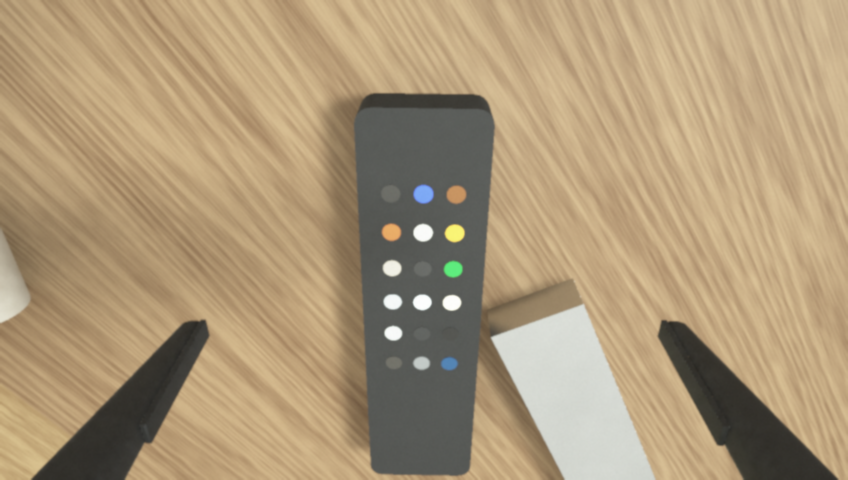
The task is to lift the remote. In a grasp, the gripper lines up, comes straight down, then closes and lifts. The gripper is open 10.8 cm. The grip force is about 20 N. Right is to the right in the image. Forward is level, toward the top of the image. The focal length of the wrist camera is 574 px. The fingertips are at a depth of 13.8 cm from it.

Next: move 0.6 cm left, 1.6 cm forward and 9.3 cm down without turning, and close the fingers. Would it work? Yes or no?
Yes

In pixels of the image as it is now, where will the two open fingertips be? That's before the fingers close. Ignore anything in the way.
[270, 138] and [562, 137]

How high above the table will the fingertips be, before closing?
0.8 cm

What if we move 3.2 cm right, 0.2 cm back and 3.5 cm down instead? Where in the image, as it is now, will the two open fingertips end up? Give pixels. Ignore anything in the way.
[358, 262] and [726, 261]

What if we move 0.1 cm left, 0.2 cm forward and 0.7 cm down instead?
[213, 303] and [645, 303]

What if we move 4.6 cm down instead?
[258, 236] and [607, 235]

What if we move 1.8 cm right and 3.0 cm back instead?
[295, 417] and [704, 419]

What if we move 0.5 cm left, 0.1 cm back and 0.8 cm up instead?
[175, 349] and [646, 350]

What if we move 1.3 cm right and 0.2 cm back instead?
[263, 332] and [713, 333]

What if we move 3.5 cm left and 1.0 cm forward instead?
[49, 290] and [513, 290]
